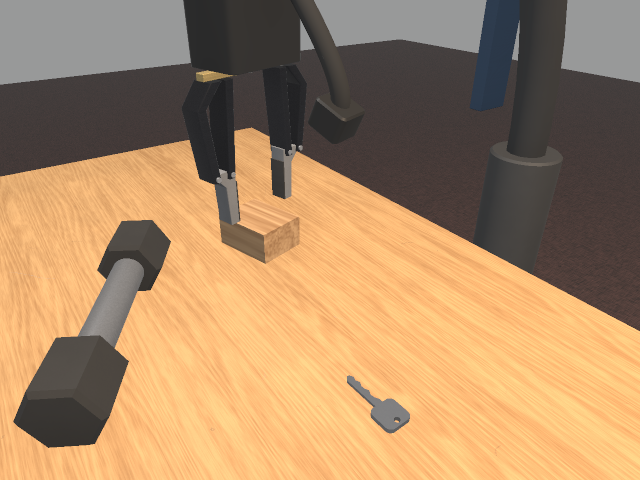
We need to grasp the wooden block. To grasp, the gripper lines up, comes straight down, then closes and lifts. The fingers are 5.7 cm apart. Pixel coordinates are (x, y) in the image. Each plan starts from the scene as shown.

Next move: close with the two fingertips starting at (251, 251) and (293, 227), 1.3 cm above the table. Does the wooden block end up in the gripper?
Yes

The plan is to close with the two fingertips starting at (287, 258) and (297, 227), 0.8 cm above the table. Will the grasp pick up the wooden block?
No

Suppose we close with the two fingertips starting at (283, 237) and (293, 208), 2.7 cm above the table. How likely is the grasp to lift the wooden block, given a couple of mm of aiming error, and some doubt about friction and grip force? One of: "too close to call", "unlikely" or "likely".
unlikely

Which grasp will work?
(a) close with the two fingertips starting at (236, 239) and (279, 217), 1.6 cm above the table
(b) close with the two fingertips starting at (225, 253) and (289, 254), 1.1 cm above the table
(a)

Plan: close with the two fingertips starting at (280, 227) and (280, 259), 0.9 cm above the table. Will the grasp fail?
Yes.

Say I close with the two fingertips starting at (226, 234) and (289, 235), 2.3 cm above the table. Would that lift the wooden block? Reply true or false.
false

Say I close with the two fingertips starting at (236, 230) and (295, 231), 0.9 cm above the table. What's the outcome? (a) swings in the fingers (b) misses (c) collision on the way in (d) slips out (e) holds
c

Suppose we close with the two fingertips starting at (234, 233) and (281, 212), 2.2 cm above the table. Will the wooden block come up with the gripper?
Yes

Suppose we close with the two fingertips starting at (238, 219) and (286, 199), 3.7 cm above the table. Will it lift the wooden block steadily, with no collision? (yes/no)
no

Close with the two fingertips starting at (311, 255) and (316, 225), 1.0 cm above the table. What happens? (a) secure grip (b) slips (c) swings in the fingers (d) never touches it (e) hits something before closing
d
